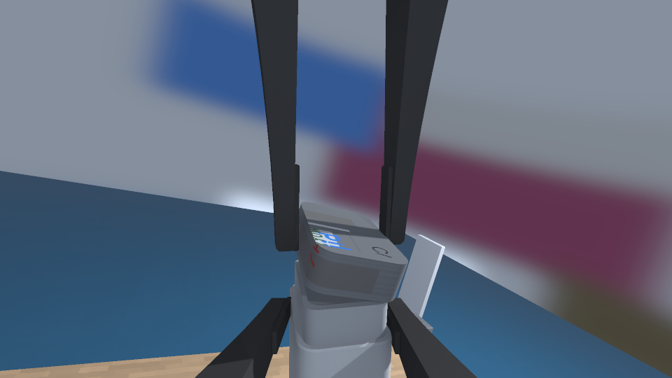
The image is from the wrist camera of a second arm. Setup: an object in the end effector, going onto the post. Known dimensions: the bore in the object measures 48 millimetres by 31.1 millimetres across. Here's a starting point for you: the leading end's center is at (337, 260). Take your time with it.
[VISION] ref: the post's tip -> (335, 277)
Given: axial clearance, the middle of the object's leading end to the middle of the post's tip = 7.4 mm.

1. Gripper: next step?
Tilt the object's back end 15° to the left and 4° away from the viewer, pivoting on its leading end. Twist it 2° clockwise, as seen from its back end. Move the object 1 mm to the left. Then slide it straight on.
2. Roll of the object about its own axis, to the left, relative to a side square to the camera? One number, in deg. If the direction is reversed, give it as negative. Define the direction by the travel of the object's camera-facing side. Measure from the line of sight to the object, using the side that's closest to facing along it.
-22
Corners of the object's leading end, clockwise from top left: (291, 228), (356, 241), (400, 304), (305, 292)
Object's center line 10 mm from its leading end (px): (344, 238)
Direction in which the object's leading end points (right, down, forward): [-0.29, 0.94, 0.19]
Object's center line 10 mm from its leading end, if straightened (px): (337, 237)
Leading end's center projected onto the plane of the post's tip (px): (336, 277)
